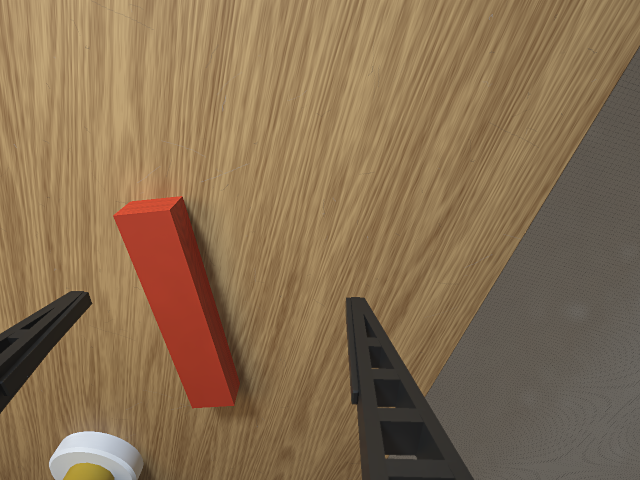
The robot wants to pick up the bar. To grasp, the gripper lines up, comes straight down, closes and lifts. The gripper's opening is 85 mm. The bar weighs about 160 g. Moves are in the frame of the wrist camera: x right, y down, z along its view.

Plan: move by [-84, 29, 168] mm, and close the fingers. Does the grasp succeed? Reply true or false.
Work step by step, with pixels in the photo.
Open fingertips: [115, 301] and [223, 304]
Their height above the table: 12 mm
Way in: clear.
The fingers overlap it by 13 mm from their tips.
Width at the pads: 39 mm
Once gripped, the pads press on it about 10° from head-on.
Weight: about 160 g
Center of mass: [187, 314], 12 mm horizontally from the middle of where it's gripped
The pads can hold that.
Answer: true
